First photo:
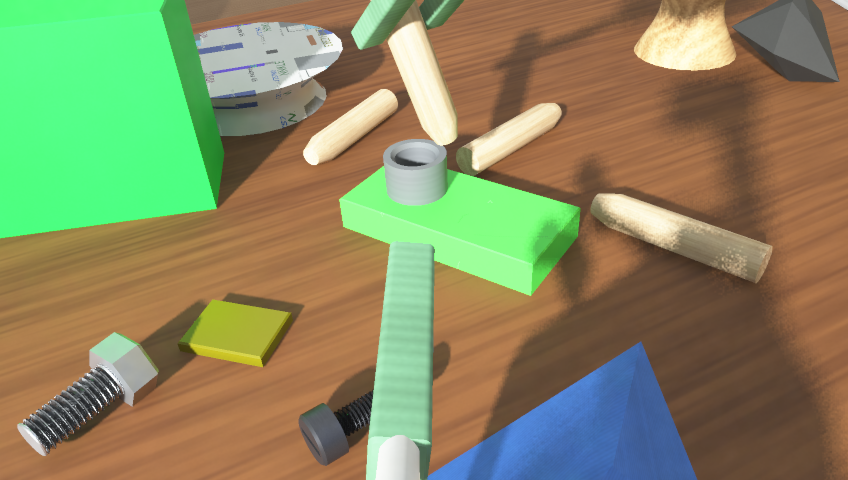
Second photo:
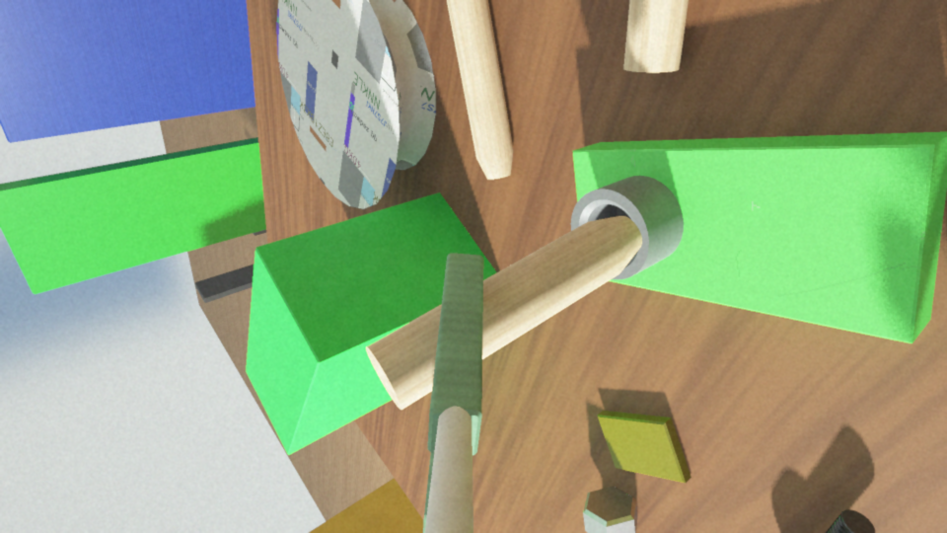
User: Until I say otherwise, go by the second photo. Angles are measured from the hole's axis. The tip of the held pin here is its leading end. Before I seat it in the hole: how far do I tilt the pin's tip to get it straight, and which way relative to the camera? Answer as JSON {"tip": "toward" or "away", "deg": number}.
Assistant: {"tip": "away", "deg": 16.0}
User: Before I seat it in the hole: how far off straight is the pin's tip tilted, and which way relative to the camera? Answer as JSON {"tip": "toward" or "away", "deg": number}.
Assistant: {"tip": "toward", "deg": 16.0}
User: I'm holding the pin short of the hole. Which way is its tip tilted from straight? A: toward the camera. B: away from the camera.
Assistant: A
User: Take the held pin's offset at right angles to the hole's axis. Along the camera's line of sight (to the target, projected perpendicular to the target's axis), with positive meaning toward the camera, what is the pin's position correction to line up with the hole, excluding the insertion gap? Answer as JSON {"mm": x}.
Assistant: {"mm": -12.7}
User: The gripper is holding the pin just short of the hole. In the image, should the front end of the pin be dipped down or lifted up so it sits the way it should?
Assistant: down
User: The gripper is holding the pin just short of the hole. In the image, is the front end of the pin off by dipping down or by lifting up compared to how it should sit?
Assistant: up
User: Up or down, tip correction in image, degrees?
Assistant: Down 4.9°
